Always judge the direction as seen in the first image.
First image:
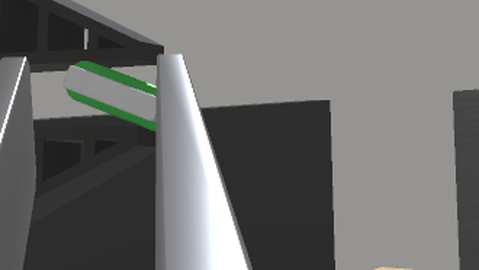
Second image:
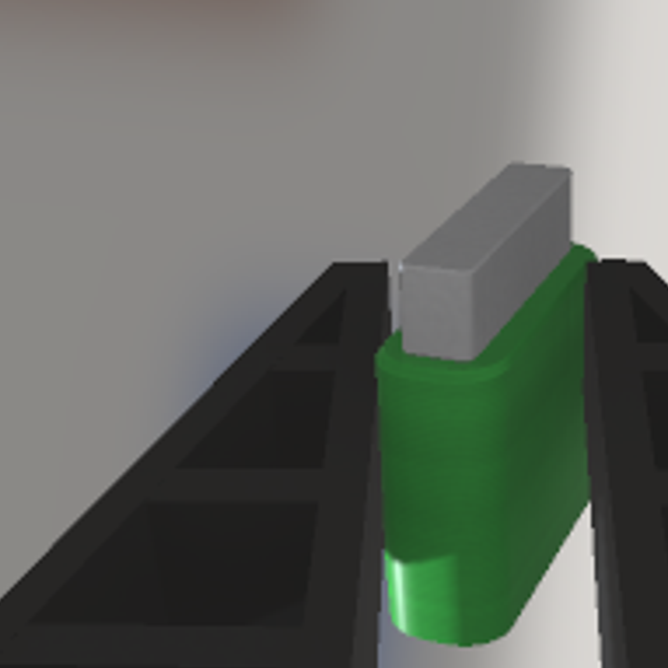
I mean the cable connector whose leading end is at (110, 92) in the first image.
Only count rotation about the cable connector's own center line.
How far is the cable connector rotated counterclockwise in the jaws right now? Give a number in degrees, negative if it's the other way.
-20.0

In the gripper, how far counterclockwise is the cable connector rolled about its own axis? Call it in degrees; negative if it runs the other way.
-20.0
